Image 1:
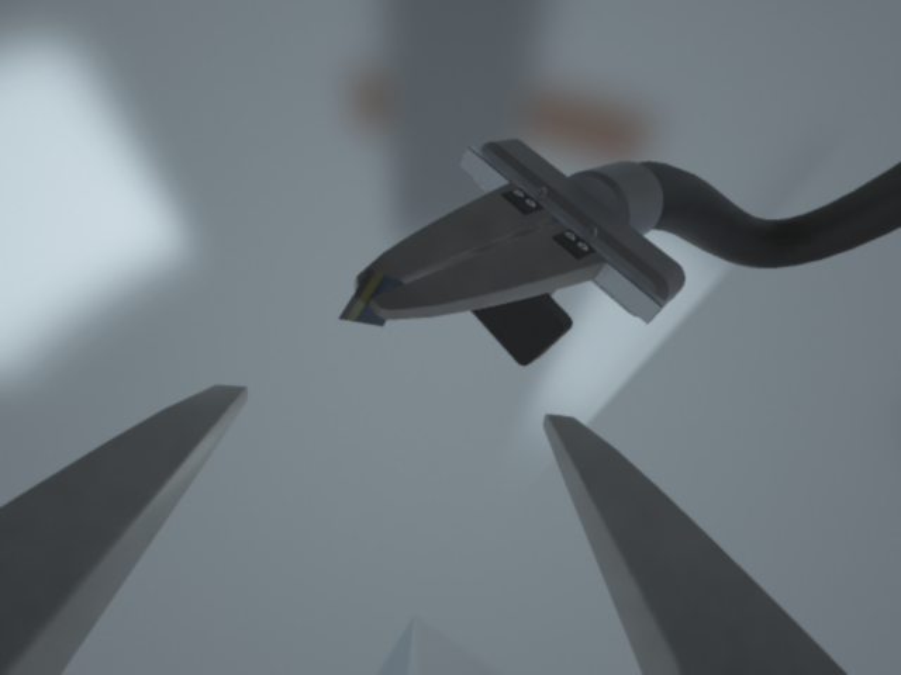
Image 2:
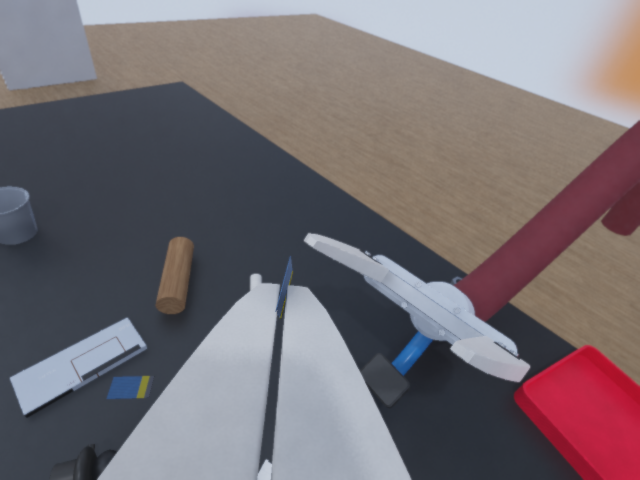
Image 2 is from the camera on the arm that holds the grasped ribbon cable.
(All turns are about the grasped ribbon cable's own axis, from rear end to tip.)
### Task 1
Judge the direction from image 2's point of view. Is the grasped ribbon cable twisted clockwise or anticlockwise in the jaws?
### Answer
Clockwise
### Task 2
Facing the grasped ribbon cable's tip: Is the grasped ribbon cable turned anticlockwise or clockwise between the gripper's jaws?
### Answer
Anticlockwise
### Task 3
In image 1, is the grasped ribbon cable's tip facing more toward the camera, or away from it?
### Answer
Toward
